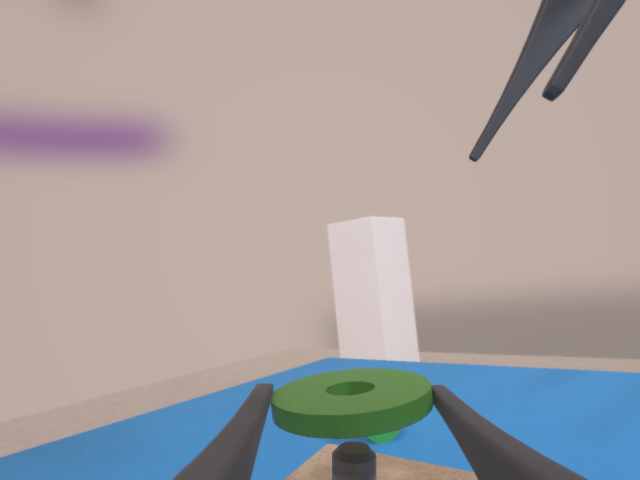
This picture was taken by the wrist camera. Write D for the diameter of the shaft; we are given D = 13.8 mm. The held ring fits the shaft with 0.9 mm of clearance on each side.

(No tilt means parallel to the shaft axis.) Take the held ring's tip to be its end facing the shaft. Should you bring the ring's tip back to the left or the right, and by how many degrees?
The left, 6°

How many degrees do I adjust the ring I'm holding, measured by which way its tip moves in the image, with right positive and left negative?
-6°

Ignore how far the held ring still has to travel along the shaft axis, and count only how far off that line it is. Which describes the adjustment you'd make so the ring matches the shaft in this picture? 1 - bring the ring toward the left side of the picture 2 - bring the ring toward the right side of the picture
2

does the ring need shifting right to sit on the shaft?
yes
